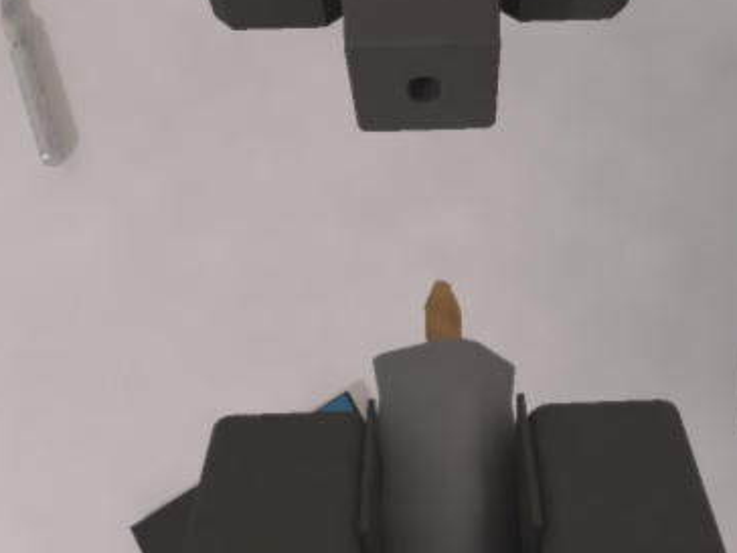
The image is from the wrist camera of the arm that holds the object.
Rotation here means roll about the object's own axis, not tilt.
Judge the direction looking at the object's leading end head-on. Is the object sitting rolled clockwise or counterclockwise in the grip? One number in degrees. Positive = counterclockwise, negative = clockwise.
-29
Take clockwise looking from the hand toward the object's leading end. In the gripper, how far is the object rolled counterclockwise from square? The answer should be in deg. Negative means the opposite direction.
29
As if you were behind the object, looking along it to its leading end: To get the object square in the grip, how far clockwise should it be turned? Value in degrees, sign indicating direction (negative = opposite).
29
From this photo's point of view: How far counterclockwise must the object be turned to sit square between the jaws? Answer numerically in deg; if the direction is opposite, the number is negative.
-29
